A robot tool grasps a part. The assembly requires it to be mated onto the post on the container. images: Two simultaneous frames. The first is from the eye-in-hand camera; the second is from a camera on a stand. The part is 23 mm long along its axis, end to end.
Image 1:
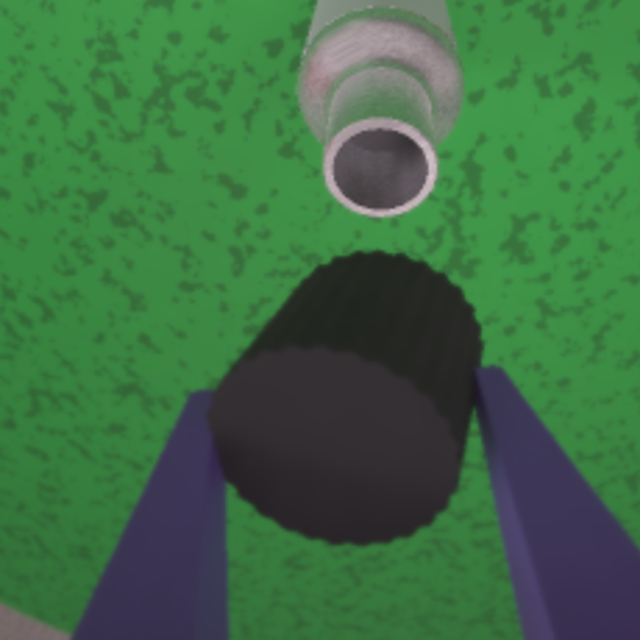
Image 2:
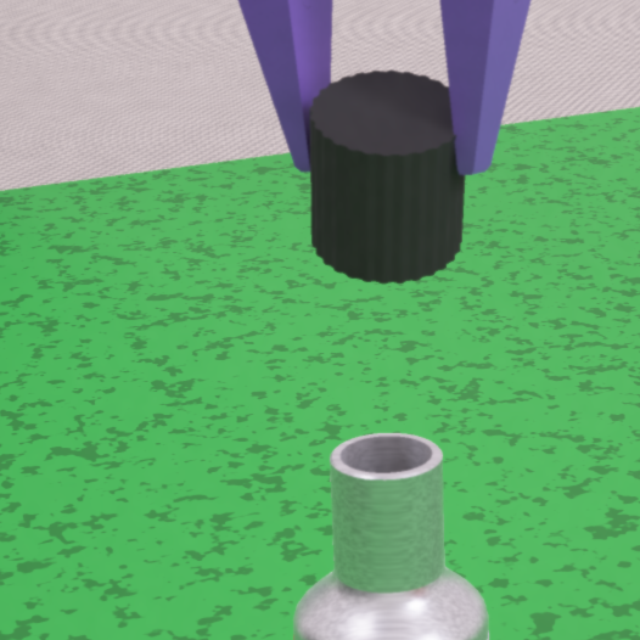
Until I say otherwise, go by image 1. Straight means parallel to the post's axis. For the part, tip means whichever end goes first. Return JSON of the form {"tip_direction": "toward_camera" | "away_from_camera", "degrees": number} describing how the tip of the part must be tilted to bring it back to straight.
{"tip_direction": "toward_camera", "degrees": 15}

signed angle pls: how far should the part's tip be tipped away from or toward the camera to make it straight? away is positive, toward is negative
-15°

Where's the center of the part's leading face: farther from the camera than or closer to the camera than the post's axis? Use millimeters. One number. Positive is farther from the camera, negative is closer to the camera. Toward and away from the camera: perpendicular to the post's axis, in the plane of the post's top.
2.4

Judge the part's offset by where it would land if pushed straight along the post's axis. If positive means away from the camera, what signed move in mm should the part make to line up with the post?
-2.4 mm

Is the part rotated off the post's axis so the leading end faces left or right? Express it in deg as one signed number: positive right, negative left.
12

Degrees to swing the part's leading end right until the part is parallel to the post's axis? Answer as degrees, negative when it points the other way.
-12
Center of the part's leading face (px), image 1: (382, 340)
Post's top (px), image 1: (380, 170)
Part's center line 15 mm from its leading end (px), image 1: (350, 409)
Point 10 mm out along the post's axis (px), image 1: (380, 206)
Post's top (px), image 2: (386, 454)
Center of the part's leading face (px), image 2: (386, 237)
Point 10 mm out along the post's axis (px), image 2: (384, 395)
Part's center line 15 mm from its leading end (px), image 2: (388, 157)
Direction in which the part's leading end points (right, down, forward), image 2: [-0.05, 0.79, 0.61]
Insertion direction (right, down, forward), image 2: [0.01, 0.95, 0.33]
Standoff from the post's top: 35.3 mm
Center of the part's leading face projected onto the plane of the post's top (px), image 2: (392, 448)
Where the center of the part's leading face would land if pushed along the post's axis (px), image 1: (382, 183)

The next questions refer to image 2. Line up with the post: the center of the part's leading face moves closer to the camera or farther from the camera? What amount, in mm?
2.2 mm closer

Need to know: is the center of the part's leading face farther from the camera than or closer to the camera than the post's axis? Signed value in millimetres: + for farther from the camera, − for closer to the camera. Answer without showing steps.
2.2

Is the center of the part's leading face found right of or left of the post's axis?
Right

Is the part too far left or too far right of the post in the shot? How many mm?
Right, 1.0 mm
